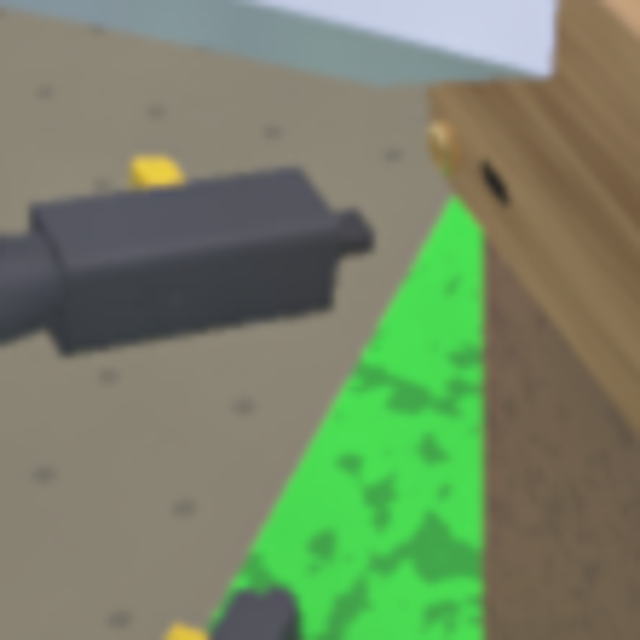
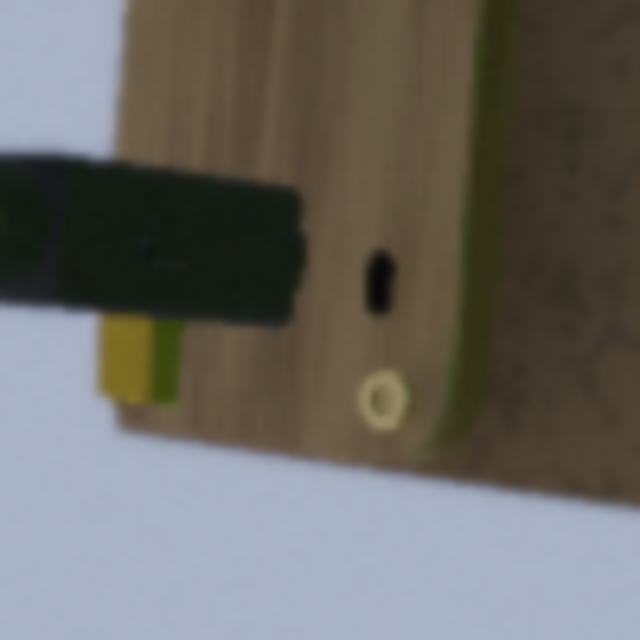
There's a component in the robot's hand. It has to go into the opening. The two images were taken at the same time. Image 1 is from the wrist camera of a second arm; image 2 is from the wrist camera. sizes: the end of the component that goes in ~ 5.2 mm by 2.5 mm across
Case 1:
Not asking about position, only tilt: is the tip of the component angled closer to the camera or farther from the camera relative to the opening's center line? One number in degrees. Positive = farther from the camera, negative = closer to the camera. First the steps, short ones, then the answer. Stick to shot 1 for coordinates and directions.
If it were straight, the component would be seen about 73° from end-on
It's seen about 66° from end-on
Its back end leans 73 - 66 = 7° closer to the camera, so its tip points farther from the camera
Final answer: 7
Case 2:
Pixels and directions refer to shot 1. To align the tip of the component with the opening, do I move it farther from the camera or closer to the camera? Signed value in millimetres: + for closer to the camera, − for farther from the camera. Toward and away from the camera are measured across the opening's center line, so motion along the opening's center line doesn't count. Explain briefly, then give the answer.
Shot 1: tip at [363, 230], opening at [495, 183]
Shot 2: tip at [295, 259], opening at [379, 283]
Let g be the gap along the axis, d the offset away from shot 1's camera, and s the offset downward in shot 1
s ≈ 0.8 mm
In shot 1 it looks 11.8 mm out along the axis: 0.94 g + 0.35 d = 11.8
In shot 2 it looks -1.4 mm across the axis (down is positive): 0.79 d - 0.62 s = -1.4
Solving: g = 13.0 mm, d = -1.1 mm
Final answer: -1.1
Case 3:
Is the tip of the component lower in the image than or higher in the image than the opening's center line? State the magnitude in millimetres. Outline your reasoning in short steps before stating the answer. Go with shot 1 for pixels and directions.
Tip at [363, 230], opening at [495, 183]
Gap along the axis ≈ 13.1 mm
Pushed straight in, it lands at [502, 191]
Its miss has a component of 9.3 px down in the image
Scale that way ≈ 11.46 px/mm
Offset = 9.3 / 11.46 = 0.8 mm
Final answer: lower, 0.8 mm
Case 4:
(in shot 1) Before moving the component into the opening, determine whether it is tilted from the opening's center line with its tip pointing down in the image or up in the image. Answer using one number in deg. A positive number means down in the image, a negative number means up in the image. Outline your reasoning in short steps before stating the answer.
Tip at [363, 230]
30 mm back along its center line: [24, 283]
If it were straight, that would be at [25, 329]
The difference has a component of 43.4 px up in the image
At about 12.39 px/mm, that's 43.4 / 12.39 = 3.5 mm
Its back end leans asin(3.5 / 30) = 7° that way, so its tip points down in the image
Final answer: 7
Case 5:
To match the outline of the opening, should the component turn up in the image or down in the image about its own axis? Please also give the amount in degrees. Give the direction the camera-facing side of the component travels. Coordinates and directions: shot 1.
down, 1°
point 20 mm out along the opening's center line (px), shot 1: [281, 244]
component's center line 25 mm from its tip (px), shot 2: [50, 231]
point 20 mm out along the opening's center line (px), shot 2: [244, 275]
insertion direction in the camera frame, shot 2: [0.69, 0.07, 0.72]
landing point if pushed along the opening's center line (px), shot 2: [379, 266]
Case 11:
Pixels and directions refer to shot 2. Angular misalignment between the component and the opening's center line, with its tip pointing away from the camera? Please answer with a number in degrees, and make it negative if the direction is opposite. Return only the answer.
-10
